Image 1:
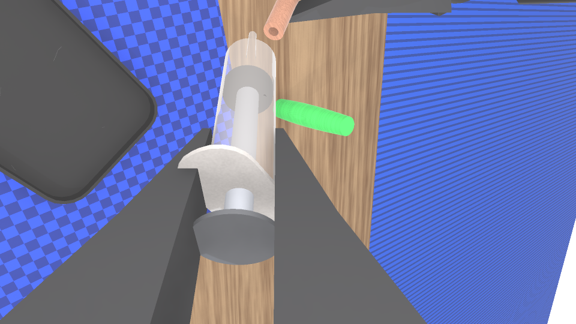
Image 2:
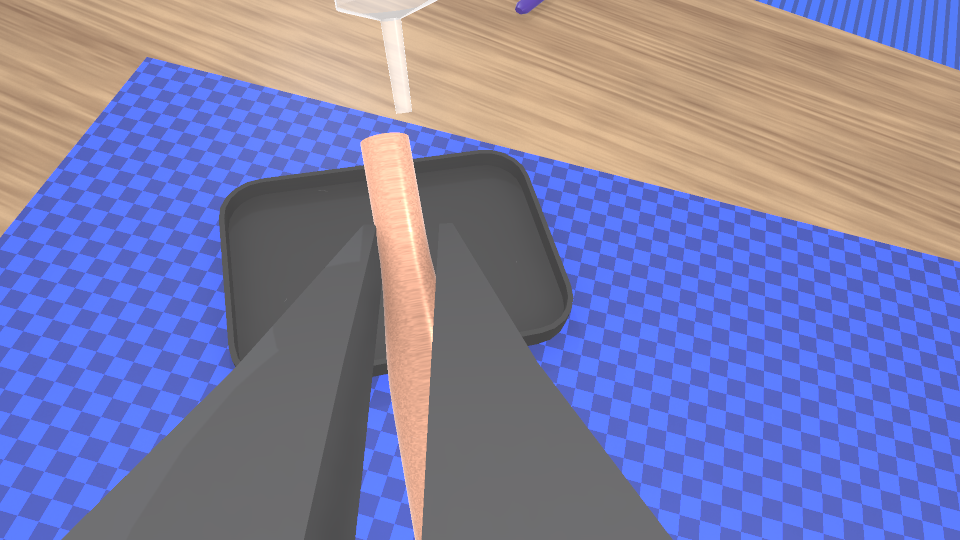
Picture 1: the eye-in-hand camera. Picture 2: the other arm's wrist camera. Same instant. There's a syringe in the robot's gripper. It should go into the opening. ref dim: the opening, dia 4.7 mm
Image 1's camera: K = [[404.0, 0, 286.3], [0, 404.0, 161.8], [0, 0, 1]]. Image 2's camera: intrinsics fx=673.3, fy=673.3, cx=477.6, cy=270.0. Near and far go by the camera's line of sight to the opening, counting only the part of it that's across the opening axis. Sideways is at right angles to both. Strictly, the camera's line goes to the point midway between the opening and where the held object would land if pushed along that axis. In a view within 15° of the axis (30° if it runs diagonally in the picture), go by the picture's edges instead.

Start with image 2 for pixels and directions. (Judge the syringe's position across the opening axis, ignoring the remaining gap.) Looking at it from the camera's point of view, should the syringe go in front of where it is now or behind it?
front
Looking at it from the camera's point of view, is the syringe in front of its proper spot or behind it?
behind
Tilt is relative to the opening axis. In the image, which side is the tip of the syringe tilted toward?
Left
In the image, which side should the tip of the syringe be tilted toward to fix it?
Right
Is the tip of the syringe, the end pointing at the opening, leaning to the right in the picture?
No
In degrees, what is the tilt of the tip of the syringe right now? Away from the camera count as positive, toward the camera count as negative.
+18°
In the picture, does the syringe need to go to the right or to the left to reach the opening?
It needs to go to the left.
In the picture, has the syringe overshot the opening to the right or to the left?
It has overshot to the right.
